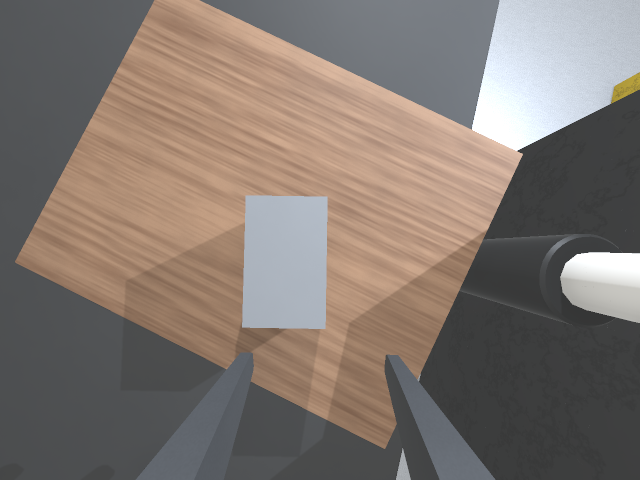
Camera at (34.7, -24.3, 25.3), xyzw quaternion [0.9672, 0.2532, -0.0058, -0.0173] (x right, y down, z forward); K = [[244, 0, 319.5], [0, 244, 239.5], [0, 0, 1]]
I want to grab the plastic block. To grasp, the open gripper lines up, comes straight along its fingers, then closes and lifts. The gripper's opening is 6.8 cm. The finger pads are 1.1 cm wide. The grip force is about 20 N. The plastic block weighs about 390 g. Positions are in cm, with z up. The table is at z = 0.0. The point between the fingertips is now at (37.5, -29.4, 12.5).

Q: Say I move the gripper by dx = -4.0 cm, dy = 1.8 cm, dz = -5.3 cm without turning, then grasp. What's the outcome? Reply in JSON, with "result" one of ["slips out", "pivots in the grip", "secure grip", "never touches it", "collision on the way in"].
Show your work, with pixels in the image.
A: Open fingertips: (237, 278) and (329, 280)
Their height above the table: 7.2 cm
Way in: clear.
The fingers overlap it by 0.4 cm from their tips.
Width at the pads: 6.0 cm
Once gripped, the pads press on it head-on.
Weight: about 390 g
Center of mass: (291, 259)
The pads can hold that.
Answer: {"result": "secure grip"}

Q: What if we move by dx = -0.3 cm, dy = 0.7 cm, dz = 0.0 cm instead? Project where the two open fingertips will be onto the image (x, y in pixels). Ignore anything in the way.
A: (255, 345) and (386, 347)

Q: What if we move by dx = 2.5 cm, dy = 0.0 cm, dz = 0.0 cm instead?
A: (295, 383) and (427, 385)

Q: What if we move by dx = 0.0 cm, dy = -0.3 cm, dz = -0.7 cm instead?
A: (254, 357) and (379, 359)

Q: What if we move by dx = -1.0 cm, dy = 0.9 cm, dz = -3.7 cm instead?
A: (262, 315) and (364, 316)

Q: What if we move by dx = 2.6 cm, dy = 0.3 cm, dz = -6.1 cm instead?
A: (306, 336) and (395, 338)

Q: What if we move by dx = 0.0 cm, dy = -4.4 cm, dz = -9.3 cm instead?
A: (257, 355) and (333, 357)

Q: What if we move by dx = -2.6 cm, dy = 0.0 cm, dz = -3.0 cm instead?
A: (230, 318) and (337, 319)

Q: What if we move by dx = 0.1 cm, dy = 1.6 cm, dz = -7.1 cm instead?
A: (288, 302) and (372, 303)
